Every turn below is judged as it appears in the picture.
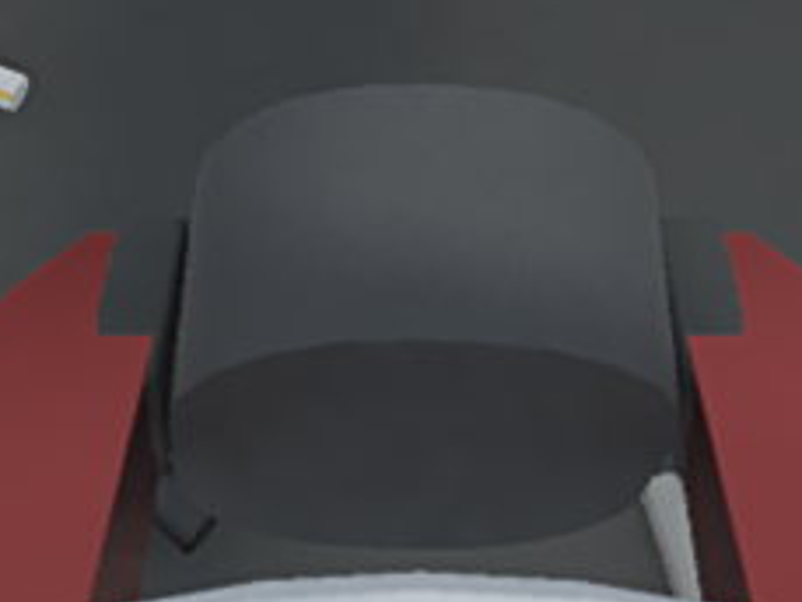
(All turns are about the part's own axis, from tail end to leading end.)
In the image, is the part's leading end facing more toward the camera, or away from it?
away
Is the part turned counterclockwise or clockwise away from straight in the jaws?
clockwise
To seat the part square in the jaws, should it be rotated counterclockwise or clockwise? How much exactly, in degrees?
5° counterclockwise
